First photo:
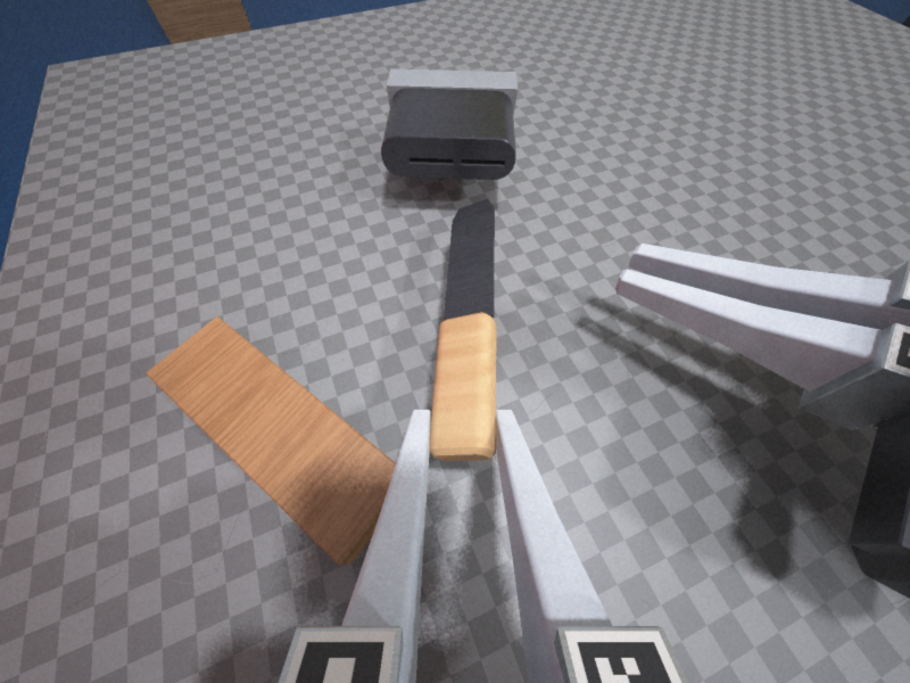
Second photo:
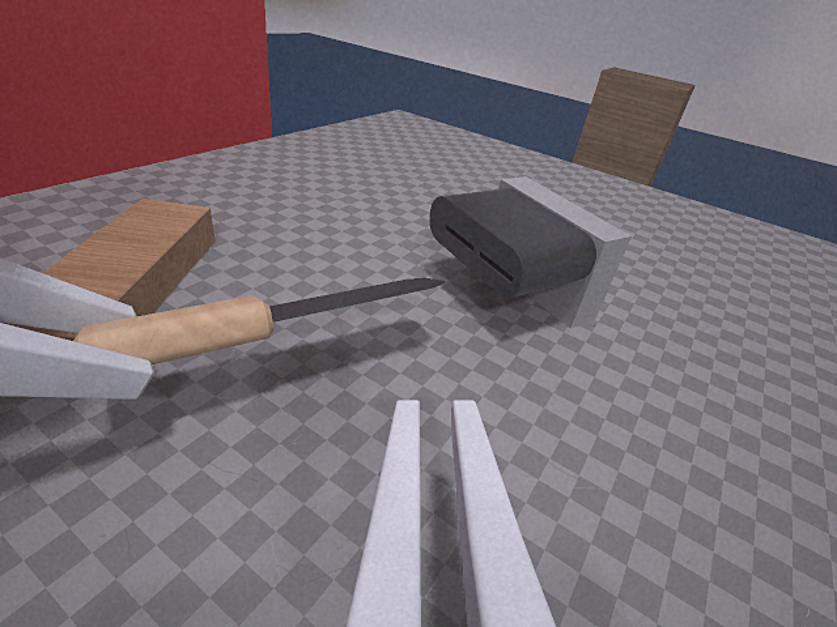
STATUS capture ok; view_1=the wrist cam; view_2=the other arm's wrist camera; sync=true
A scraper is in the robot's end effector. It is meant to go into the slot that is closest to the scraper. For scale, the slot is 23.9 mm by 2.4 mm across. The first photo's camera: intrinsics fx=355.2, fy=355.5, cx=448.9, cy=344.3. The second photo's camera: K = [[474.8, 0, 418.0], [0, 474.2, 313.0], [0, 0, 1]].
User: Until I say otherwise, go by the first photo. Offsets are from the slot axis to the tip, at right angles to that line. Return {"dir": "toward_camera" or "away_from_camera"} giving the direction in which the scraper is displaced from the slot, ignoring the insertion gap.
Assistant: {"dir": "away_from_camera"}
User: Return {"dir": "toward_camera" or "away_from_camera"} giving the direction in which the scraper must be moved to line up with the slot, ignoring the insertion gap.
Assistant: {"dir": "toward_camera"}
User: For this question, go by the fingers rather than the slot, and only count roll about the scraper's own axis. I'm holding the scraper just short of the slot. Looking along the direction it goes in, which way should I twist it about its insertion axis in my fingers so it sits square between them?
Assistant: Clockwise
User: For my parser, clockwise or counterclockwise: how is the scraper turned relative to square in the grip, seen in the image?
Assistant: counterclockwise
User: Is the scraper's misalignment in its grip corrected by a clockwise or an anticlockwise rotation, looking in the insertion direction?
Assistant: Clockwise
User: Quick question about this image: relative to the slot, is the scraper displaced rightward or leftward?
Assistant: It's displaced leftward.
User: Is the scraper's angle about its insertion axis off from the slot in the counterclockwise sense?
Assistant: Yes.
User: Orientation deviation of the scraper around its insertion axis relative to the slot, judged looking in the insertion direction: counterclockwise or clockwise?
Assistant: counterclockwise
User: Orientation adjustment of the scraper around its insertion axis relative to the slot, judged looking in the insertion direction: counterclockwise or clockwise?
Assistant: clockwise
